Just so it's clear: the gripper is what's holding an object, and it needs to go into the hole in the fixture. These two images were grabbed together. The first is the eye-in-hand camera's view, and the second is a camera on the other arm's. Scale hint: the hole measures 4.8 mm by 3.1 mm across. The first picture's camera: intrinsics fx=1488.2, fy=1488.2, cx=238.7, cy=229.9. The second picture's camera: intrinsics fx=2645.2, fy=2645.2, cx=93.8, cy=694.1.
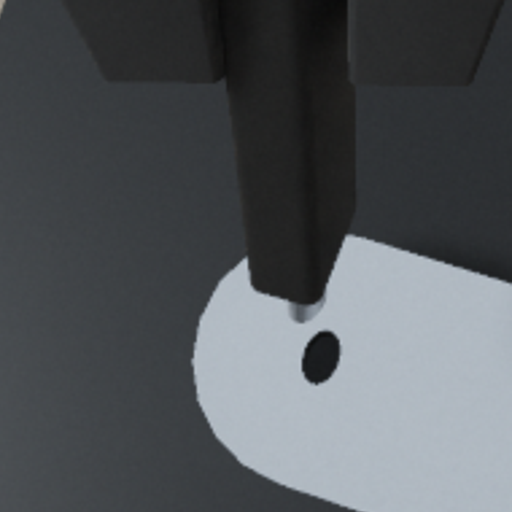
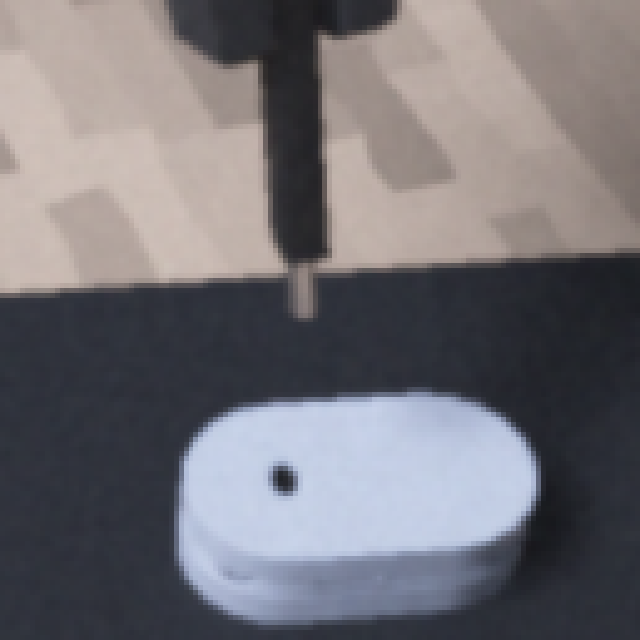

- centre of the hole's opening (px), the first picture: (321, 357)
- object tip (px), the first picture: (307, 297)
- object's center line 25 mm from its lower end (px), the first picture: (292, 64)
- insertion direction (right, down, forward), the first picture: [0.11, 0.20, 0.97]
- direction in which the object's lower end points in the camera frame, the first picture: [0.07, 0.55, 0.83]
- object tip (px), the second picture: (304, 309)
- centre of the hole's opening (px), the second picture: (283, 479)
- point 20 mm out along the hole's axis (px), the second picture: (302, 350)
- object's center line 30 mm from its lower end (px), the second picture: (285, 20)
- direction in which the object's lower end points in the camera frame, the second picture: [0.10, 0.83, 0.54]
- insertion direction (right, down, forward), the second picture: [-0.04, 0.59, 0.80]
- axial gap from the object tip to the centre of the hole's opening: 24.6 mm
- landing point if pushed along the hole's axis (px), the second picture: (281, 470)
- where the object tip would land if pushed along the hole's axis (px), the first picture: (325, 342)
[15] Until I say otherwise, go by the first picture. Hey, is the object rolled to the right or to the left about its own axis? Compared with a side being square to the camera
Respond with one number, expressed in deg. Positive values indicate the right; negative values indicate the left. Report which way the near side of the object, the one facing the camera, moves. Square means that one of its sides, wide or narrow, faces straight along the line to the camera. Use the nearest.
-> -22
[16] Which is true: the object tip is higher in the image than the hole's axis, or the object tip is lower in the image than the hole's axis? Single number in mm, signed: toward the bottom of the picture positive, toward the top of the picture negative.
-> -1.3
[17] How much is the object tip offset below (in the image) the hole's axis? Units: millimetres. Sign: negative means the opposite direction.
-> -1.3
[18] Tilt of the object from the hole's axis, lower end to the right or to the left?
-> left
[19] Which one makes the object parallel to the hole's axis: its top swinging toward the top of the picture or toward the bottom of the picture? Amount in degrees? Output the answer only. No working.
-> down, 22 degrees
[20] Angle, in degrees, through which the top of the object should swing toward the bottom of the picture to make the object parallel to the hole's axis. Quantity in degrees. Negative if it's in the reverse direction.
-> 22
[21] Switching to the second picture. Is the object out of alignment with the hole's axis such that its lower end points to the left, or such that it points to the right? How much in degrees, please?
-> right, 11 degrees
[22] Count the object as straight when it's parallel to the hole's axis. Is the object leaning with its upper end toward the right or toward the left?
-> Its upper end is leaning toward the left.
